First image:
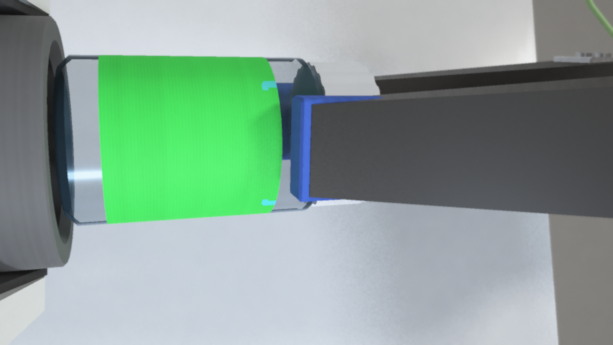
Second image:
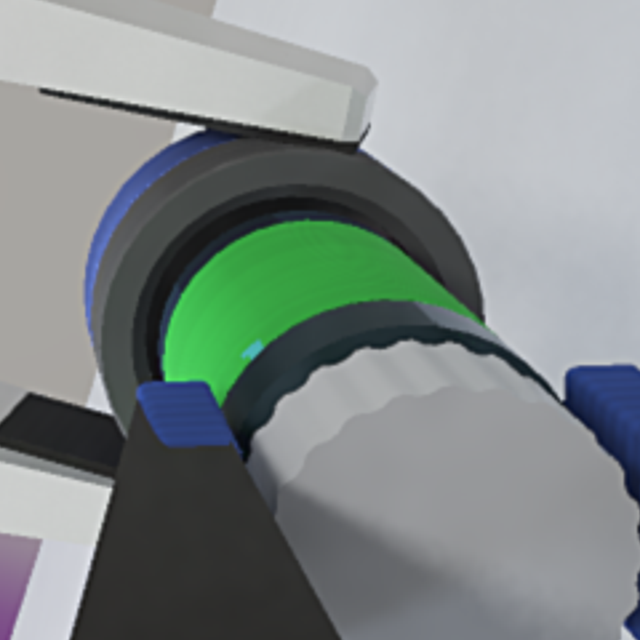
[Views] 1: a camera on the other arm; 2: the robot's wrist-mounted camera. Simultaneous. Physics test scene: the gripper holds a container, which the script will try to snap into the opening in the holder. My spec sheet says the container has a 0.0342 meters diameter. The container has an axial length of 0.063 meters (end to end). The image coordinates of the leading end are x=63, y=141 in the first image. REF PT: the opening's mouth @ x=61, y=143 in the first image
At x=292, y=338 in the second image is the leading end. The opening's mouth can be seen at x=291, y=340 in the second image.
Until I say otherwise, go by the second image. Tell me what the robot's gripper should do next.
It's lined up and straight, so slide it straight in.
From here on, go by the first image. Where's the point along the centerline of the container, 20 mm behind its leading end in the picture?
x=166, y=138
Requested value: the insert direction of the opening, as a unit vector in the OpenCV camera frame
[-0.96, 0.04, -0.29]
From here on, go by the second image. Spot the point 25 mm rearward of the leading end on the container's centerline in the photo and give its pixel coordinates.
x=341, y=409
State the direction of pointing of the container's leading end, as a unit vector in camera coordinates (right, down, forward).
[0.01, -0.21, 0.98]
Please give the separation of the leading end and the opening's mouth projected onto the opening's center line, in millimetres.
0.4
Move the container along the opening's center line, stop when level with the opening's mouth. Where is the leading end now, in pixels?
x=291, y=337
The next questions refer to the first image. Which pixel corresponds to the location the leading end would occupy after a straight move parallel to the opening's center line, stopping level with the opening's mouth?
x=61, y=141
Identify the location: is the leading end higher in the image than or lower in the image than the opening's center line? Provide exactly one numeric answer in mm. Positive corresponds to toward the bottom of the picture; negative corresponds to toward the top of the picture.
-0.3
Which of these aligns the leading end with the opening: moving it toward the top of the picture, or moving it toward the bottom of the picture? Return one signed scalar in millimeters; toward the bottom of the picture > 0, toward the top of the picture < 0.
+0.3
